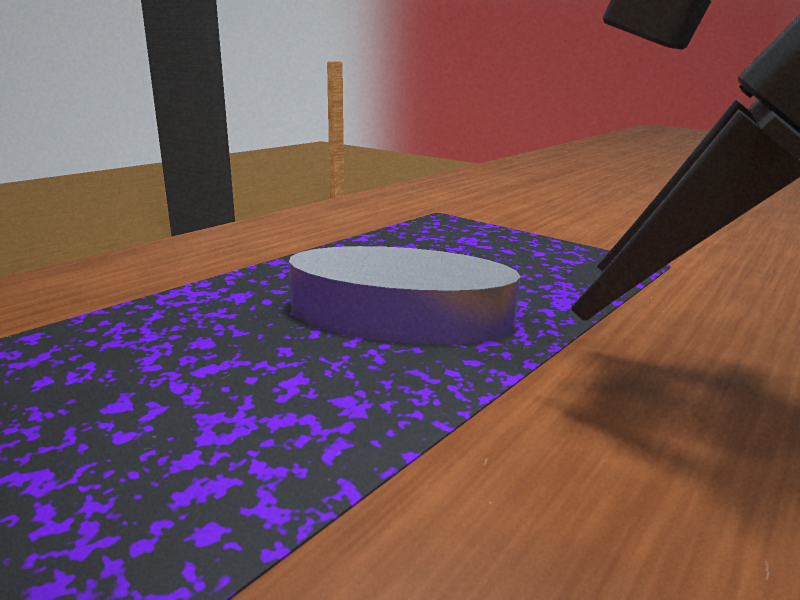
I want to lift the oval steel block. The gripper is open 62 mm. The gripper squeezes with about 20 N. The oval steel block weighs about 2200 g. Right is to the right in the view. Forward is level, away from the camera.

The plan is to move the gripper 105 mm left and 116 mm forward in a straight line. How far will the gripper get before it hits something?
All the way
